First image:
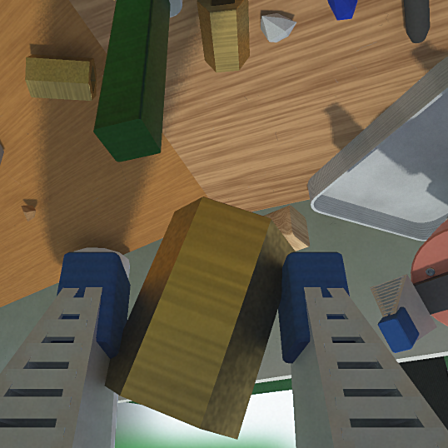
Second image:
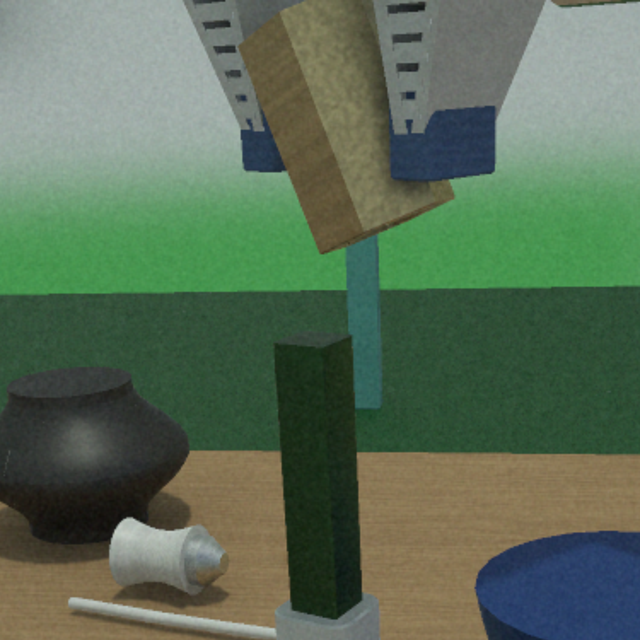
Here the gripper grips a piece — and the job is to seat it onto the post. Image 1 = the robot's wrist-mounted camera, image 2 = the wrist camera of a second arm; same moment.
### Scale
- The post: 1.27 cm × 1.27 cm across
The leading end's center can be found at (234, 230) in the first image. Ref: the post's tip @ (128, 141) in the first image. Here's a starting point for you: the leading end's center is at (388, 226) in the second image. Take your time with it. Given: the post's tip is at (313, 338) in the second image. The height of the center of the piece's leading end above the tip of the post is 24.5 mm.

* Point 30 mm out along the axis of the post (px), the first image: (115, 250)
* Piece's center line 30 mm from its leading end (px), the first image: (183, 364)
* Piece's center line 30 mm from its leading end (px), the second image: (327, 65)
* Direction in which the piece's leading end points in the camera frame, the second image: [0.38, 0.89, 0.24]
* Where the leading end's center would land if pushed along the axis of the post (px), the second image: (391, 356)
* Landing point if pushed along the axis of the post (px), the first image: (230, 144)
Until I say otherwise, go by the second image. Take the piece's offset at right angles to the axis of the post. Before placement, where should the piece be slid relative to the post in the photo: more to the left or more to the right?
It should be slid more to the left.
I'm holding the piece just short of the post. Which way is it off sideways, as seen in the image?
Right.
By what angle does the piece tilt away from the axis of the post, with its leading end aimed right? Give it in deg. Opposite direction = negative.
20
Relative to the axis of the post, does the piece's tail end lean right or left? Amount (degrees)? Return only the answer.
Left, 20°
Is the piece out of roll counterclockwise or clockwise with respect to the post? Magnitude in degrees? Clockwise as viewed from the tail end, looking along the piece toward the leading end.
Clockwise, 18°
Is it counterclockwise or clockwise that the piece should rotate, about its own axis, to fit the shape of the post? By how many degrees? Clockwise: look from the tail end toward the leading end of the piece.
Counterclockwise, 18°
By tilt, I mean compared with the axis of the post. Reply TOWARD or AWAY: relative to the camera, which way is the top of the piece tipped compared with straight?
AWAY
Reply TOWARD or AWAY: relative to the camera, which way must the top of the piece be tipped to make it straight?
TOWARD
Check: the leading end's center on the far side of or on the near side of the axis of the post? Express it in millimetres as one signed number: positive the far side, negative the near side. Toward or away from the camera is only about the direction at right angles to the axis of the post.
-19.6
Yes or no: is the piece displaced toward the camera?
Yes
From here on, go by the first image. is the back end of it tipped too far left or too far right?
left
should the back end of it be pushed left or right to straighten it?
right
